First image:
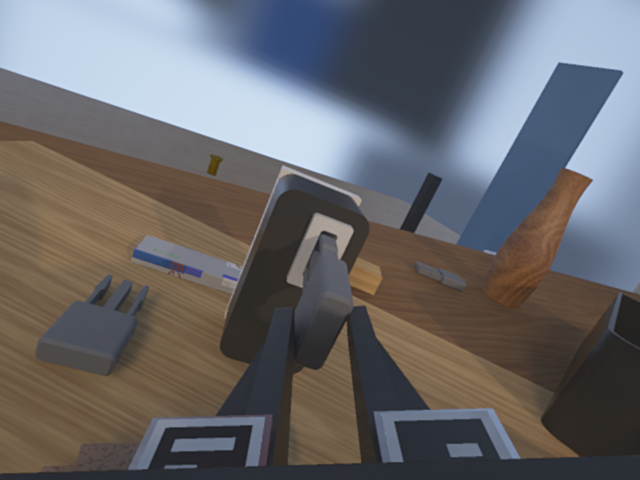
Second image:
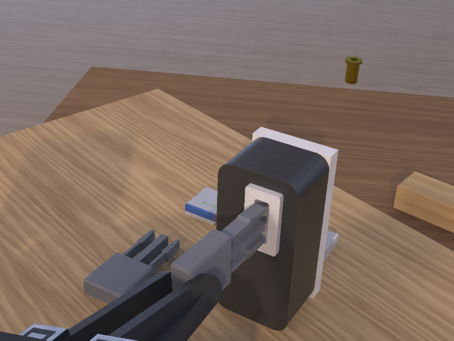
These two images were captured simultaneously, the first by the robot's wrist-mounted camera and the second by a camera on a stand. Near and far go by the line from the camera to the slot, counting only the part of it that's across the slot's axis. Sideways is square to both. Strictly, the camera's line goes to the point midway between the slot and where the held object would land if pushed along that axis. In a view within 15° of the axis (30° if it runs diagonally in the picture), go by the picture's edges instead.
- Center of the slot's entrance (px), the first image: (319, 256)
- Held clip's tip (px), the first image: (319, 256)
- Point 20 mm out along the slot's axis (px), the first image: (325, 281)
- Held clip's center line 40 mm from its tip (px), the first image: (321, 318)
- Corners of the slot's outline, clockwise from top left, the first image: (321, 229), (338, 235), (317, 281), (301, 275)
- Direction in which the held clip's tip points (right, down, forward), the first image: [-0.01, -0.36, 0.93]
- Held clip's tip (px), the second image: (259, 222)
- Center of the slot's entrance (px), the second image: (260, 222)
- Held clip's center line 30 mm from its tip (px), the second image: (211, 265)
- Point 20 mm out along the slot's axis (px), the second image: (233, 249)
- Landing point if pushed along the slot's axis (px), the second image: (260, 222)
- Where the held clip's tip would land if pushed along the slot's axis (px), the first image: (319, 256)
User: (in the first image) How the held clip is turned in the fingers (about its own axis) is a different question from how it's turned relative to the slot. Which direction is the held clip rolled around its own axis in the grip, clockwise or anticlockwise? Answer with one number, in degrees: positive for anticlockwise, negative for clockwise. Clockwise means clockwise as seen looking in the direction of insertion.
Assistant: -24
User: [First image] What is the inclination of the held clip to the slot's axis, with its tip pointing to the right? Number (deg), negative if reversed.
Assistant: 5
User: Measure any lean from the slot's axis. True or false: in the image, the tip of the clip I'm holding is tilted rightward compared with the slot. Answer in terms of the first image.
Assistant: True
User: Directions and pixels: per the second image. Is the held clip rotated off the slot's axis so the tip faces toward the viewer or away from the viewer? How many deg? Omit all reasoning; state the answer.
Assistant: Toward, 4 degrees
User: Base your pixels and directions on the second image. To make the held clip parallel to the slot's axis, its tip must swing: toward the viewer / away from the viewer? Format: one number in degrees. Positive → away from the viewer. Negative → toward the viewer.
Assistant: 4
